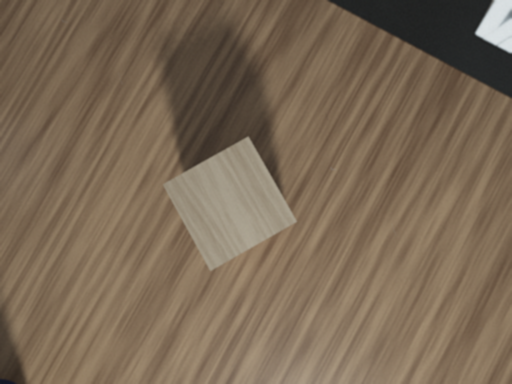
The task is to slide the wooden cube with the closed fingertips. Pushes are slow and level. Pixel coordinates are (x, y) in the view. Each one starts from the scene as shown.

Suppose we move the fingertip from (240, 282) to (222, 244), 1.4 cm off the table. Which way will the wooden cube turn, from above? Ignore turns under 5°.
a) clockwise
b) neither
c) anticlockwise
a

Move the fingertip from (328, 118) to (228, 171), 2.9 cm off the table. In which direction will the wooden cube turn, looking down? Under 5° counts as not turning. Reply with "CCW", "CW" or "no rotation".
CCW

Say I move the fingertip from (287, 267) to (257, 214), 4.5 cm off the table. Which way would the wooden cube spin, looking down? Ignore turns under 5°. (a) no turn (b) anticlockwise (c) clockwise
b

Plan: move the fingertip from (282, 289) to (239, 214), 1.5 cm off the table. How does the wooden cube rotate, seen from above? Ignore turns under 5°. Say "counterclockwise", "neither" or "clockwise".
neither

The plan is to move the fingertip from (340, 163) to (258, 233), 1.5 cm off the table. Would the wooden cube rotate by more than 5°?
Yes

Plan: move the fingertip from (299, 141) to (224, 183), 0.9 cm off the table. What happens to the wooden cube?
It slides, and turns counterclockwise by about 35° (seen from above).

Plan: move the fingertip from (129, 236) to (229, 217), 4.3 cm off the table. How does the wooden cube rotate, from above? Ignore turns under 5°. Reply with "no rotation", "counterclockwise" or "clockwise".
counterclockwise

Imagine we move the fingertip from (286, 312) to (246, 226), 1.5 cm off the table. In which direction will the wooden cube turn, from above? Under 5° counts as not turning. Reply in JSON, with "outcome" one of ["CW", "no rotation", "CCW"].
{"outcome": "no rotation"}

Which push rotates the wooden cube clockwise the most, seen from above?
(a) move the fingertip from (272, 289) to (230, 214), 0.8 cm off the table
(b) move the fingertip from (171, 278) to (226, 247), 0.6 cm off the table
(a)
